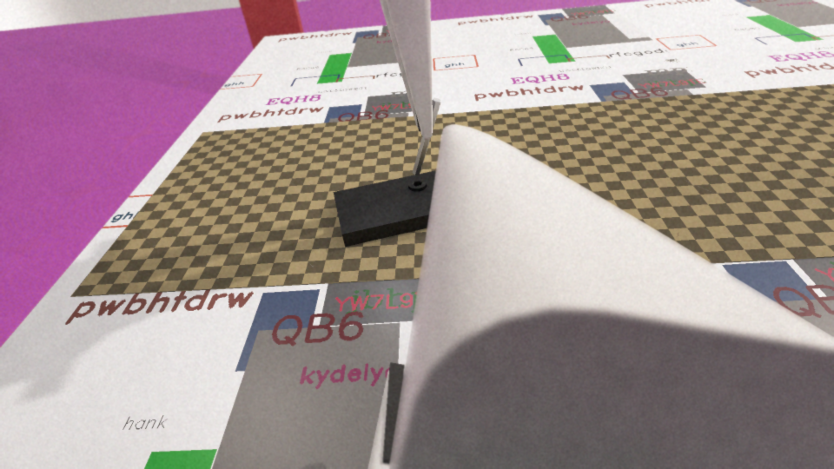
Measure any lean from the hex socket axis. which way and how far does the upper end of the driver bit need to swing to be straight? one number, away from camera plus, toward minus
+3.4°

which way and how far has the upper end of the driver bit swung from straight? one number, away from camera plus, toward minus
-3.4°

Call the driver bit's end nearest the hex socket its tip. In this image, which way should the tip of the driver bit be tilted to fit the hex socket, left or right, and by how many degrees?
Right, 18.4 degrees

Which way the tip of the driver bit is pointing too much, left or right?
It points too much to the left.
